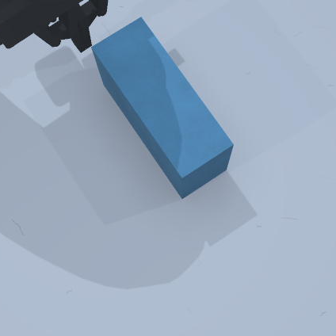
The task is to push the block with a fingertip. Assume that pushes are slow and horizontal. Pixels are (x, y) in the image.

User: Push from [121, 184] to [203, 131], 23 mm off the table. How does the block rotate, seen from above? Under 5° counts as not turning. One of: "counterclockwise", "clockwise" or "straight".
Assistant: counterclockwise
